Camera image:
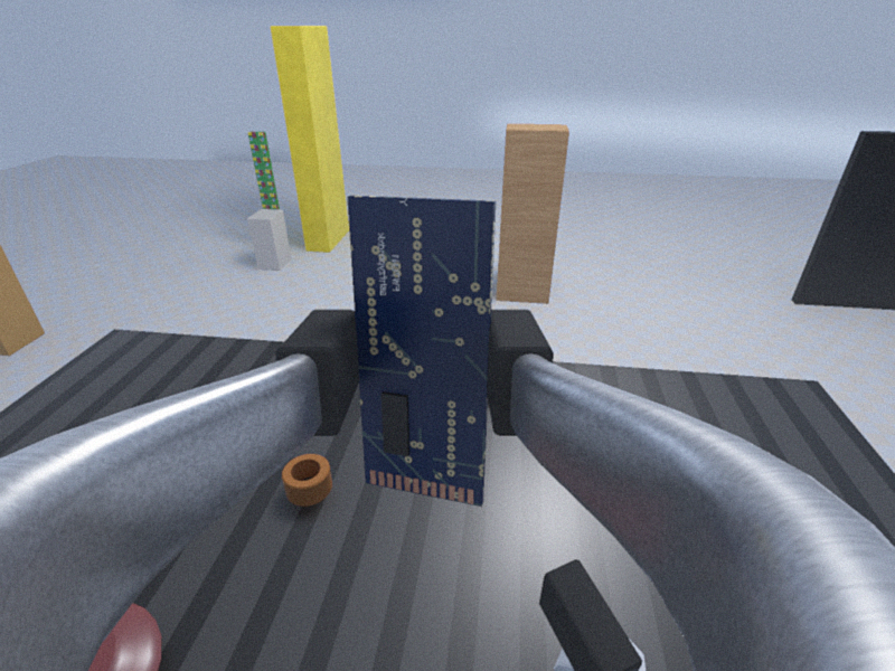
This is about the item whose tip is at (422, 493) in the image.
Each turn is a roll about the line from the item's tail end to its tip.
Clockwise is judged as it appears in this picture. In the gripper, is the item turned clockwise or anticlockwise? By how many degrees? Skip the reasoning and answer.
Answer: 16 deg clockwise
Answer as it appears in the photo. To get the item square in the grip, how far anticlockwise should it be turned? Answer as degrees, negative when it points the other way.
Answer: +16
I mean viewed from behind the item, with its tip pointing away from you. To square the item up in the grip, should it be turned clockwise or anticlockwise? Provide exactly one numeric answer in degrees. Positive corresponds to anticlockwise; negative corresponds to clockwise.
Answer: +16
